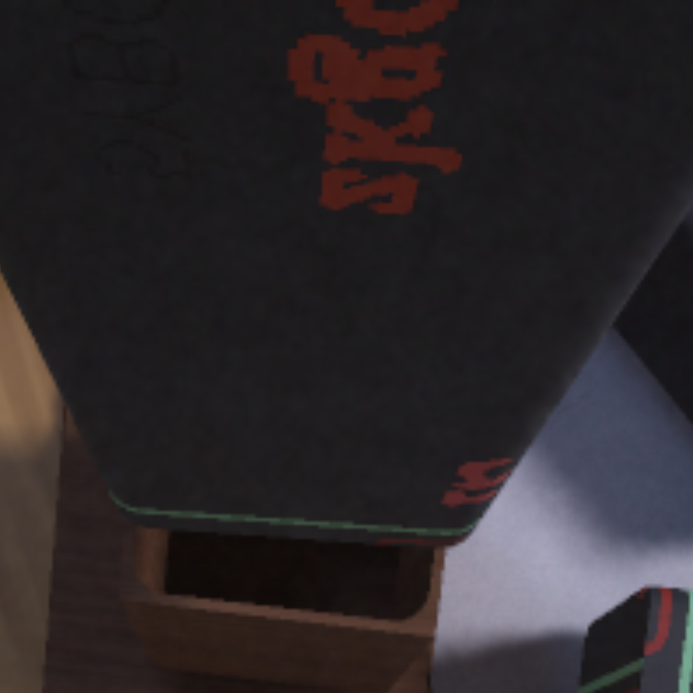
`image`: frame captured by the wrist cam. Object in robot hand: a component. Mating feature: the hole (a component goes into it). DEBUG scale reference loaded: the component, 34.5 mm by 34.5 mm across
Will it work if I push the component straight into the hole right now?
Not yet. Twist the component 2 deg clockwise, as seen from its top. Then slide it straight in.
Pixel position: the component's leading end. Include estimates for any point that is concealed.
[305, 338]
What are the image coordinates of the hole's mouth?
[294, 449]
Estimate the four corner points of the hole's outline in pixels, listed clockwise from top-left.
[156, 265], [464, 305], [425, 624], [129, 589]
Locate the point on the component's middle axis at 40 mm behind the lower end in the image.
[323, 73]
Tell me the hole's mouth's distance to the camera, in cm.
15.9 cm
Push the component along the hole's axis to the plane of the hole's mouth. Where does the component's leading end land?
[294, 448]
